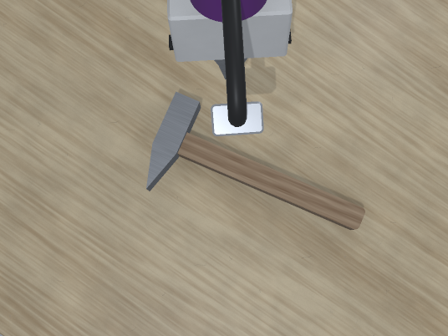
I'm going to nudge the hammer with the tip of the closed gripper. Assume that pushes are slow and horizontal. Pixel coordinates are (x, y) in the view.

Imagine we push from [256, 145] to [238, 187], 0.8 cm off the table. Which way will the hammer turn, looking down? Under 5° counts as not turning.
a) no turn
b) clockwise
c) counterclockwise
b
